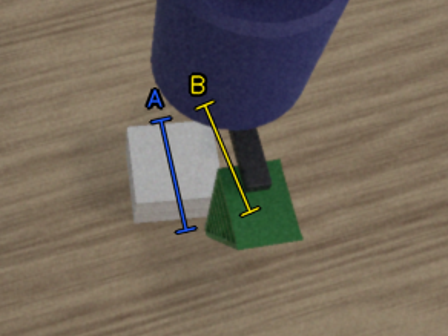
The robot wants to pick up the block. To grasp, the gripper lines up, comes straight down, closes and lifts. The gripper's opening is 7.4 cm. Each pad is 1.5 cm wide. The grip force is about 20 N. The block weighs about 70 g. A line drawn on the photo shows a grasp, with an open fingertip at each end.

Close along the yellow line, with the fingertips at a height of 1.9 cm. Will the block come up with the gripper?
No
